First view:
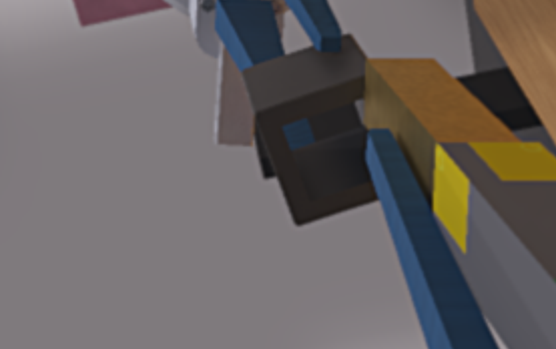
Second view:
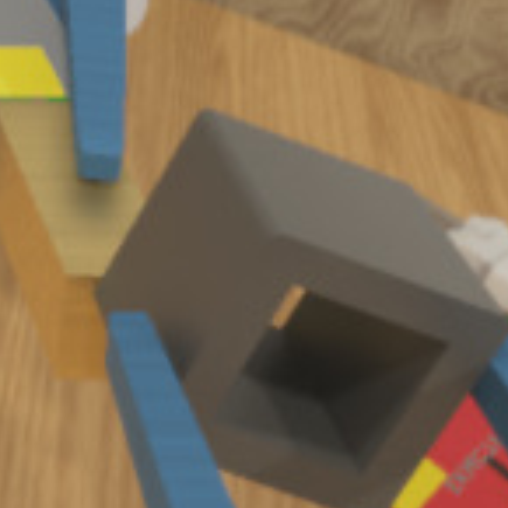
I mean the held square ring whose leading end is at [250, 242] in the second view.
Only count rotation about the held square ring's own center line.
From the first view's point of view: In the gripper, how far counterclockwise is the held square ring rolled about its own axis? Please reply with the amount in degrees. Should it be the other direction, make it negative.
+23.2
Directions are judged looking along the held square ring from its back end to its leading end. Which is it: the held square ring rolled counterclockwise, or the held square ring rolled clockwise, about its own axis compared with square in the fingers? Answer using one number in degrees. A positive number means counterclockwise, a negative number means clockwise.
-23.2
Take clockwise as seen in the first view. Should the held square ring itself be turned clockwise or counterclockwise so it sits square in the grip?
clockwise
